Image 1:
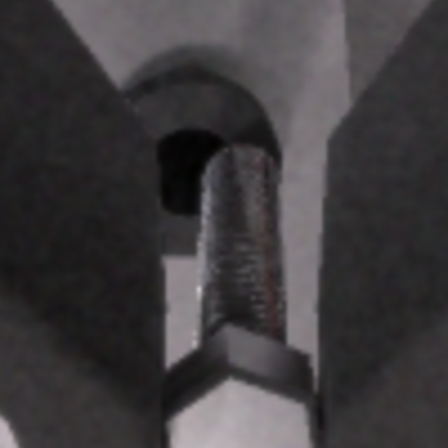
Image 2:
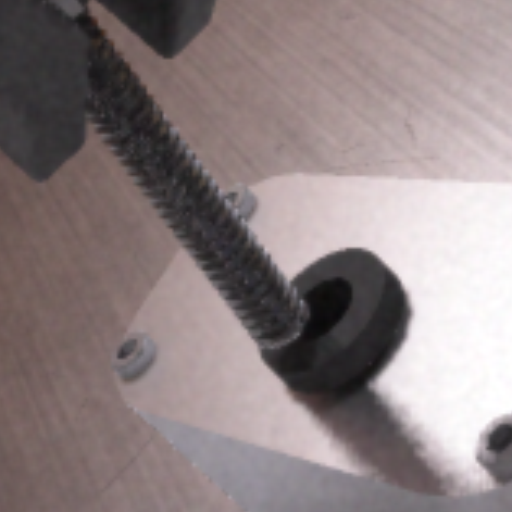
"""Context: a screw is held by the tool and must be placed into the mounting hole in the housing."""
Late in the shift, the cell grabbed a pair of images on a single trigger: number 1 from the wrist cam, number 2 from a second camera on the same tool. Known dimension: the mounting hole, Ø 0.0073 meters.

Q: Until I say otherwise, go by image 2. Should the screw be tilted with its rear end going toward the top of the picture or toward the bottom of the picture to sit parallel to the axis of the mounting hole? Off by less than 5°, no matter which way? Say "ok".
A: down
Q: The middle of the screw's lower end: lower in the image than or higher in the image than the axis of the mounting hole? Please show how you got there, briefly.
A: Leading end at [283, 327], mounting hole at [320, 309]
Gap along the axis ≈ 2.0 mm
Pushed straight in, it lands at [297, 341]
Its miss has a component of 38.8 px toward the bottom of the picture
Scale that way ≈ 10.91 px/mm
Offset = 38.8 / 10.91 = 3.6 mm
=> lower
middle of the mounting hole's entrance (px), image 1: [190, 172]
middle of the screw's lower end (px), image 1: [241, 179]
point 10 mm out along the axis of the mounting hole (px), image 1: [206, 224]
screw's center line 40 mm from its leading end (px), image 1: [241, 423]
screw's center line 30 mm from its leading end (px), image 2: [98, 79]
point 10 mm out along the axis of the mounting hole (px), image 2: [252, 241]
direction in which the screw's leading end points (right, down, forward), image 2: [0.57, 0.76, 0.30]
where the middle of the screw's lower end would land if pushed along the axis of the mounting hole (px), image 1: [238, 169]
